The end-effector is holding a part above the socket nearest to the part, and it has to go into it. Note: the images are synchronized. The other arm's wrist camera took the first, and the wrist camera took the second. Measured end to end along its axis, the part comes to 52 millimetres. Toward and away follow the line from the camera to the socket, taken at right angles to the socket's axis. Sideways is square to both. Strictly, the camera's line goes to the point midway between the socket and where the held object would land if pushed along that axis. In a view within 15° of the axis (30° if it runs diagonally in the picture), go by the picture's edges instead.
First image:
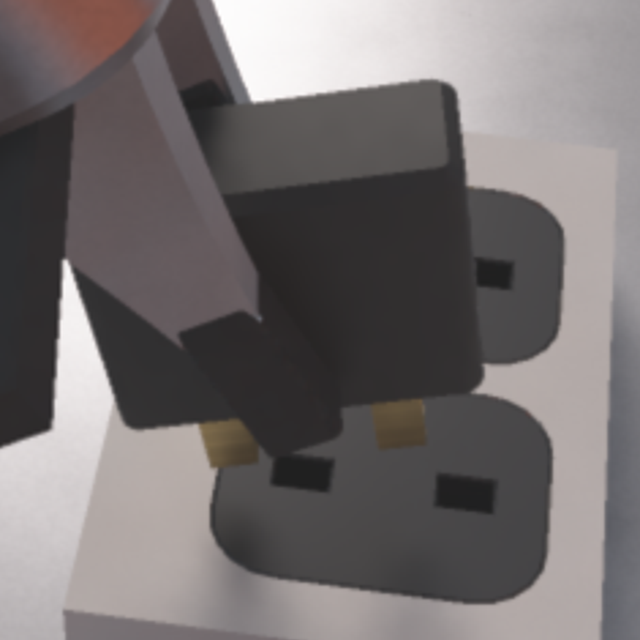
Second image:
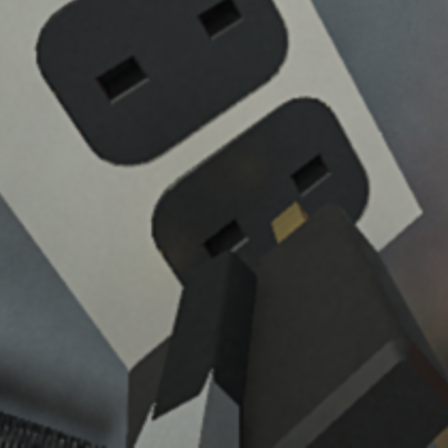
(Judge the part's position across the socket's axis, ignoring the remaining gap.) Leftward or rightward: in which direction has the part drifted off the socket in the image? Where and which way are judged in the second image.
Leftward

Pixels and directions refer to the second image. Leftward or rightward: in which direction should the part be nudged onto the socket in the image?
Rightward

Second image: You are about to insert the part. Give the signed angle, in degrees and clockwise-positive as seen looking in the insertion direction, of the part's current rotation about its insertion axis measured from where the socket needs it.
-9°

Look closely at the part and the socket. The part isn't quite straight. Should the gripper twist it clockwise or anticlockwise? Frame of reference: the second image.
clockwise

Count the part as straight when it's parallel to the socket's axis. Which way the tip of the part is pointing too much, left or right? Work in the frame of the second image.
It points too much to the right.

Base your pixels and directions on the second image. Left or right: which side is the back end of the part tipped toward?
Left
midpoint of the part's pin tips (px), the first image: (318, 447)
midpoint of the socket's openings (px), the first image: (384, 482)
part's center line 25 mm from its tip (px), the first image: (290, 316)
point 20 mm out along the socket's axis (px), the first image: (398, 382)
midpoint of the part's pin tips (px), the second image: (245, 253)
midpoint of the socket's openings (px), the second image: (269, 206)
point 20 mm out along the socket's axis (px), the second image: (304, 248)
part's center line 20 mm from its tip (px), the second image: (262, 324)
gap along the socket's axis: 6.8 mm
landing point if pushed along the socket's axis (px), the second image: (235, 239)
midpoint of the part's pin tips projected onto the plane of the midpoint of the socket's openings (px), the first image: (315, 479)

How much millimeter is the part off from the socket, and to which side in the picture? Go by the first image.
9.2 mm to the left
